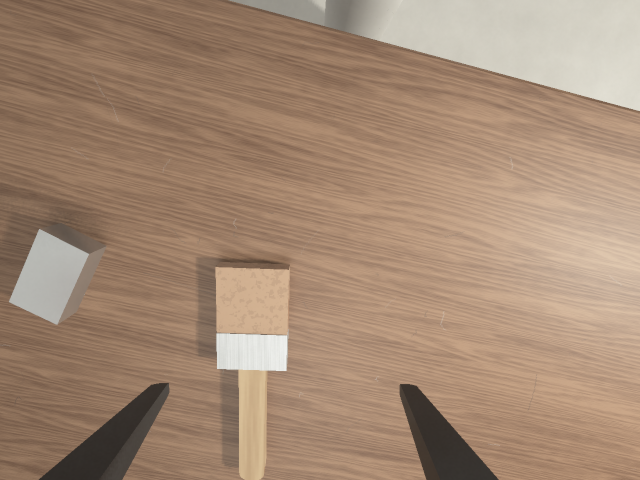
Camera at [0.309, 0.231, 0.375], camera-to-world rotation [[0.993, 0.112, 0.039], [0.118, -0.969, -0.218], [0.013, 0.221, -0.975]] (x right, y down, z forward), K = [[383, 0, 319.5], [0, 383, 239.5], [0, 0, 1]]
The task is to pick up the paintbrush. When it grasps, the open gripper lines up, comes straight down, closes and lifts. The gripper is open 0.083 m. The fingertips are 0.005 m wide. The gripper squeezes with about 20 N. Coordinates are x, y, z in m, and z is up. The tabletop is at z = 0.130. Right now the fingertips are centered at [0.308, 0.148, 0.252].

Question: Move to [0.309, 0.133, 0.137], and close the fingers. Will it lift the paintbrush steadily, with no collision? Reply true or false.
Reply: false

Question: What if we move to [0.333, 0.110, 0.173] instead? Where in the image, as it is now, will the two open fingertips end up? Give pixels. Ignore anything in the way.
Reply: [260, 368] and [401, 369]

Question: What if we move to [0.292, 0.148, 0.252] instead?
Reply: [124, 383] and [355, 384]

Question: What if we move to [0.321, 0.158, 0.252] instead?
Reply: [205, 366] and [438, 367]

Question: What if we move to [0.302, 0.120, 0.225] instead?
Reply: [176, 404] and [363, 405]

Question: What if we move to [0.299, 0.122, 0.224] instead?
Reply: [170, 399] and [355, 400]

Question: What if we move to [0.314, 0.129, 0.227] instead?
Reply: [201, 391] and [392, 392]

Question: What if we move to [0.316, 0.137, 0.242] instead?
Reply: [197, 398] and [408, 399]
